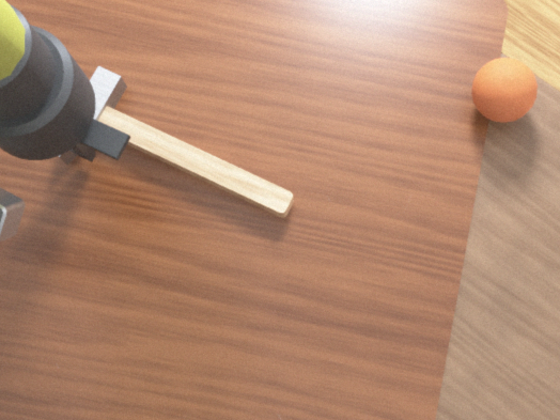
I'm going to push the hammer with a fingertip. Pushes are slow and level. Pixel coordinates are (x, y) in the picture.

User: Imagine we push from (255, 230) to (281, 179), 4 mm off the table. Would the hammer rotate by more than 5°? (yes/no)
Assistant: yes
